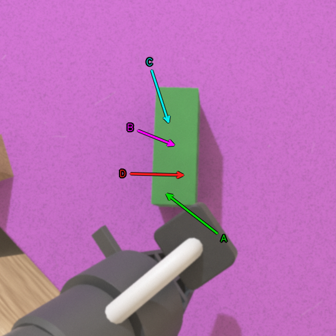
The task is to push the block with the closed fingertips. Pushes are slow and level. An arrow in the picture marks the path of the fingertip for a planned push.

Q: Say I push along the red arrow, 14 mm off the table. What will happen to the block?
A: It slides, and turns counterclockwise by about 30° (seen from above).
